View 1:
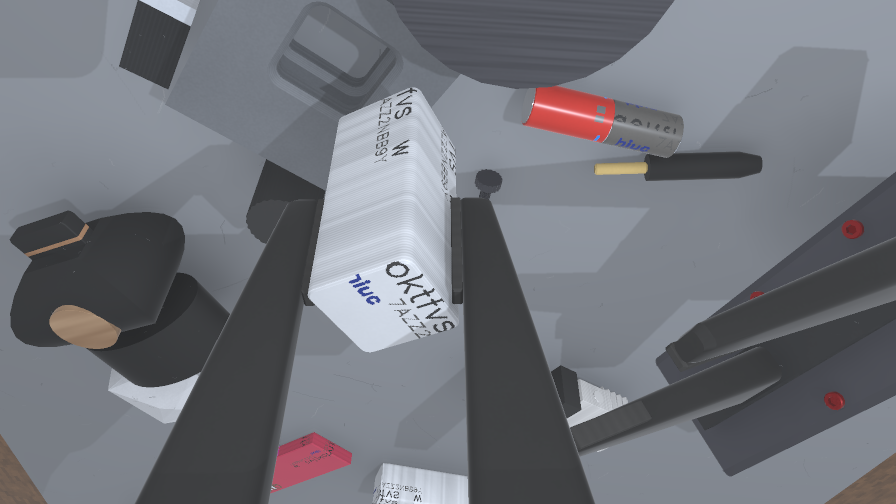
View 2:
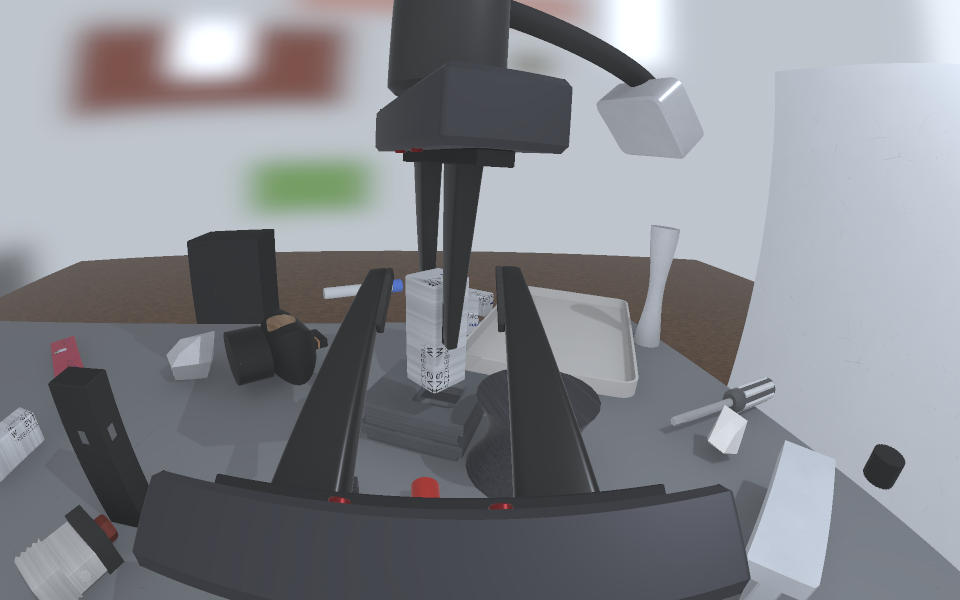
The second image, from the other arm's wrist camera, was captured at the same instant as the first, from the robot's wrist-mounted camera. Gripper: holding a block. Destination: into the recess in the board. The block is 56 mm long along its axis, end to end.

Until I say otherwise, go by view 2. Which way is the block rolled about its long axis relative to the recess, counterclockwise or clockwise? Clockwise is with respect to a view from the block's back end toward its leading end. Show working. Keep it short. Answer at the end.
Across its leading end, its midline runs from [420, 385] to [450, 371]
Matched to the recess, that would run from [428, 388] to [443, 368]
So it's rolled about 27° clockwise
Answer: clockwise
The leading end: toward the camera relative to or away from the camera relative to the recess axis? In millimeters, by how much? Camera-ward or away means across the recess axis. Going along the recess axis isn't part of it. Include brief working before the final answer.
View 2: leading end at [436, 378], recess at [438, 392]
View 1: leading end at [398, 135], recess at [334, 68]
Let g be the gap along the axis, d the offset away from view 2's camera, and s the offset to the right in view 2
s ≈ -1.5 mm
In view 2 it looks 7.5 mm out along the axis: 0.86 g + 0.51 d = 7.5
In view 1 it looks 19.6 mm across the axis (right is positive): -1.0 d - 0.06 s = 19.6
Solving: g = 20.3 mm, d = -19.5 mm
Answer: toward, 19.5 mm
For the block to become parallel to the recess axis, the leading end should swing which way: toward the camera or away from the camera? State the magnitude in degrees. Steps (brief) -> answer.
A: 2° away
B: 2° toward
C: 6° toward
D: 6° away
Leading end at [436, 378]
50 mm back along its center line: [437, 288]
If it were straight, that would be at [438, 287]
The difference has a component of 1.0 px toward the camera
At about 0.57 px/mm, that's 1.0 / 0.57 = 1.8 mm
Its back end leans asin(1.8 / 50) = 2° that way, so its leading end points away from the camera
Answer: B
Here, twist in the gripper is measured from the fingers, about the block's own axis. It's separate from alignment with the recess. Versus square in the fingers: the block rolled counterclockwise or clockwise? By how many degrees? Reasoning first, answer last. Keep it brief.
Across its leading end, its midline runs from [420, 385] to [450, 371]
Square in the fingers, that would run from [415, 381] to [455, 375]
So it's rolled about 25° counterclockwise
Answer: counterclockwise, 25°
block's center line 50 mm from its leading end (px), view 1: [387, 286]
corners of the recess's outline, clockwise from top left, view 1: [315, 3], [401, 60], [351, 124], [270, 75]
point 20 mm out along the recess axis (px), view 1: [323, 110]
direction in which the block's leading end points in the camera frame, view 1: [-0.01, -0.73, 0.68]
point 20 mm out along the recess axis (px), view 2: [438, 362]
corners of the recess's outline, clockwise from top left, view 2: [426, 378], [465, 386], [451, 407], [409, 398]
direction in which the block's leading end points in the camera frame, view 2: [-0.05, 0.94, 0.33]
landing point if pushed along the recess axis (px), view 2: [435, 410]
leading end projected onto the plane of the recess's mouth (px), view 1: [403, 92]
